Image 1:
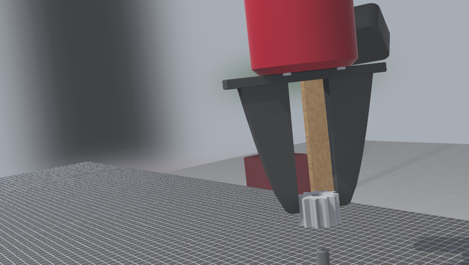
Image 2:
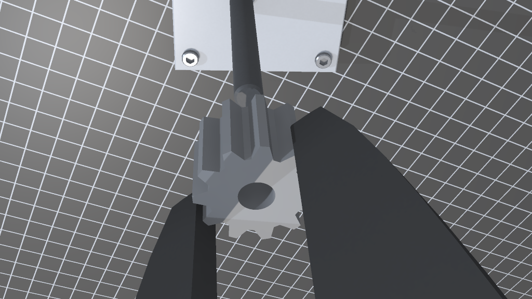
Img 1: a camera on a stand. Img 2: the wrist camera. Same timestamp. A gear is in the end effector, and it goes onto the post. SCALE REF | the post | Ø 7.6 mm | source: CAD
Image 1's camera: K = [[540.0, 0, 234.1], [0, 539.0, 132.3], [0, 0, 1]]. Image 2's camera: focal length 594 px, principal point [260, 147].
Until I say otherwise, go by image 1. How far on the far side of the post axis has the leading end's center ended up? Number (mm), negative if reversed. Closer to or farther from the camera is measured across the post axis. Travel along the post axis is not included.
0.0
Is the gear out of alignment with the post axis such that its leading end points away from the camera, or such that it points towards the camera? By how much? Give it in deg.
0°
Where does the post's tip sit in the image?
[322, 249]
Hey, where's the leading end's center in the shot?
[320, 222]
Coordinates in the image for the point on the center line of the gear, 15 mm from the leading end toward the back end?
[317, 199]
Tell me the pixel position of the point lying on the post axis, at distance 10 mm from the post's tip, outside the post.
[321, 234]
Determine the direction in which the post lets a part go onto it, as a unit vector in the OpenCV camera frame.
[0.11, 0.99, 0.10]
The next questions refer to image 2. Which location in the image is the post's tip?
[248, 98]
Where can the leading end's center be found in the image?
[252, 142]
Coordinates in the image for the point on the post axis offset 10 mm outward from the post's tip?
[250, 121]
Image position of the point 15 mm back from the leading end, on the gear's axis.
[255, 186]
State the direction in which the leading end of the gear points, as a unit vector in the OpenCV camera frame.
[-0.06, -0.63, 0.78]
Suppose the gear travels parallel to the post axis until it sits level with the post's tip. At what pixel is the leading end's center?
[249, 98]
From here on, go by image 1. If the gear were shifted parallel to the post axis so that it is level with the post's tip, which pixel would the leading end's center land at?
[322, 249]
